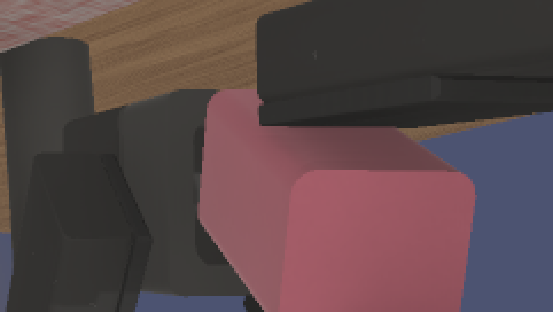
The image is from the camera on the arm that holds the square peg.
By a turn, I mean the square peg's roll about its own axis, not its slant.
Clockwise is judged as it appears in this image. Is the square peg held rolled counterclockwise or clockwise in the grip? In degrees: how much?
Clockwise, 1 degree
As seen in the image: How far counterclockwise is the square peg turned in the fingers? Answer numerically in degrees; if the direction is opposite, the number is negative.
-1
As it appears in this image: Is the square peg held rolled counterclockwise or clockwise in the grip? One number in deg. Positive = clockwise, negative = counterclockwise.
1
